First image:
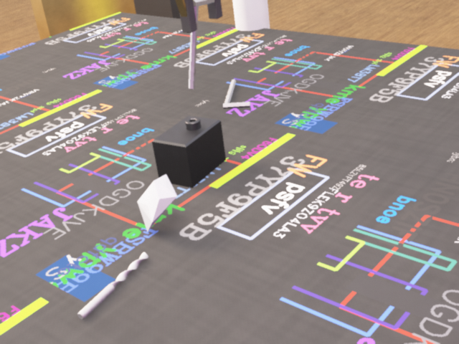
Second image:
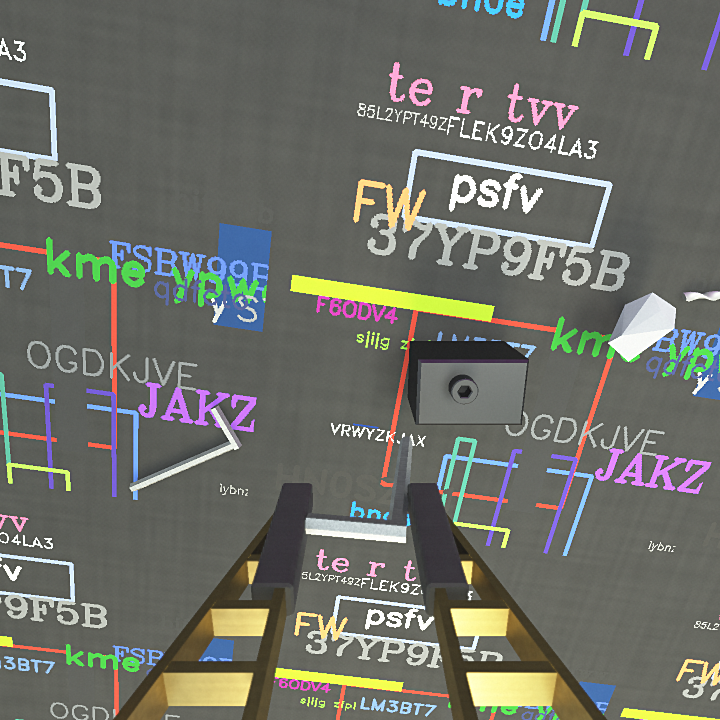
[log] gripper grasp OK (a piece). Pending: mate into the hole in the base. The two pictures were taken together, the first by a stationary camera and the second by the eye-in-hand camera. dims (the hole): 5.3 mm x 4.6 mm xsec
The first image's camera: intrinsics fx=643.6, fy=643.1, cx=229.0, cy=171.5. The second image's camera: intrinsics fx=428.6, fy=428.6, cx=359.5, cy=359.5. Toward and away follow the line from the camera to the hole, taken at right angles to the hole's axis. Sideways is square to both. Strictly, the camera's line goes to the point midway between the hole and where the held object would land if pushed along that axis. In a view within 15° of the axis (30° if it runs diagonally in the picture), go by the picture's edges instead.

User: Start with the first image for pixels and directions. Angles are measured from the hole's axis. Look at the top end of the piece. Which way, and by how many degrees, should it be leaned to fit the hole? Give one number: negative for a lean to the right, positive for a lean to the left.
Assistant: +11°

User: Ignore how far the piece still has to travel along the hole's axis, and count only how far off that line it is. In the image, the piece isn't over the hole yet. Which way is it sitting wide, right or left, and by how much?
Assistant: Right, 3 mm

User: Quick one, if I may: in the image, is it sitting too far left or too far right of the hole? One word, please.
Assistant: right

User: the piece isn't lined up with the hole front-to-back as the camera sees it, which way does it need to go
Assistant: forward, toward the camera

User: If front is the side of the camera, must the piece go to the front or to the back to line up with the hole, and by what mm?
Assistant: To the front, 28 mm.

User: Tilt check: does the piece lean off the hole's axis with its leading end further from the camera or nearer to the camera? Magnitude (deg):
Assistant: nearer, 2 degrees

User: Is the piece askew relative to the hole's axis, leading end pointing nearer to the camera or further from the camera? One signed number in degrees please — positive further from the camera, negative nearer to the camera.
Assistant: -2
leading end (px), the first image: [191, 88]
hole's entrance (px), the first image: [192, 120]
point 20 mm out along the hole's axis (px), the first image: [188, 93]
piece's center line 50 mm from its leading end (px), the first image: [194, 18]
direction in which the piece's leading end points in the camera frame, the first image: [-0.06, 0.91, 0.41]
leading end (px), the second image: [406, 441]
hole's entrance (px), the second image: [465, 392]
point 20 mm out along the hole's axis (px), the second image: [478, 412]
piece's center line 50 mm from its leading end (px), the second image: [398, 508]
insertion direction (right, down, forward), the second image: [0.00, -0.28, 0.96]
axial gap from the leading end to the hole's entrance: 13 mm
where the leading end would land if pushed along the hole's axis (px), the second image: [403, 426]
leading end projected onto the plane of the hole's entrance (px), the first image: [194, 104]

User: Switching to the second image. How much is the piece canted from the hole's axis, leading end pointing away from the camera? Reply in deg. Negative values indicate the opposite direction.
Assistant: 10

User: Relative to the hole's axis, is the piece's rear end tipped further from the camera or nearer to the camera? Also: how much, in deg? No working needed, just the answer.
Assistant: nearer, 10 degrees
